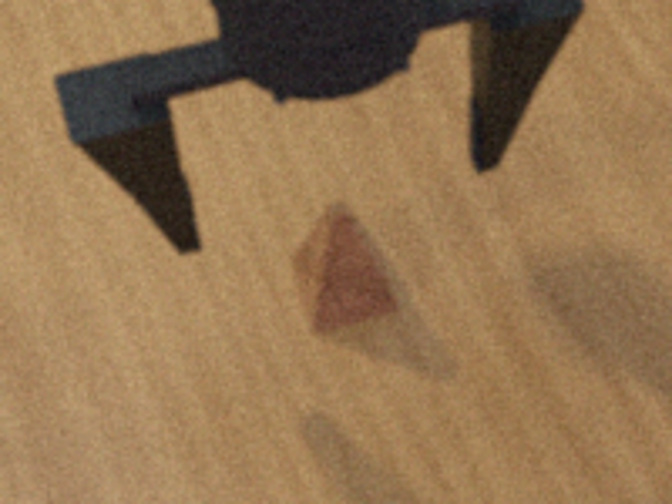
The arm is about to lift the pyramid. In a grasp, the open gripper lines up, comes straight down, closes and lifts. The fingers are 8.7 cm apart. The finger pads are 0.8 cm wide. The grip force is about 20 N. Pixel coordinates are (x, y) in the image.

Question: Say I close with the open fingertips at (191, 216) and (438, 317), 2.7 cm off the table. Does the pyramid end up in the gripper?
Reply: No.
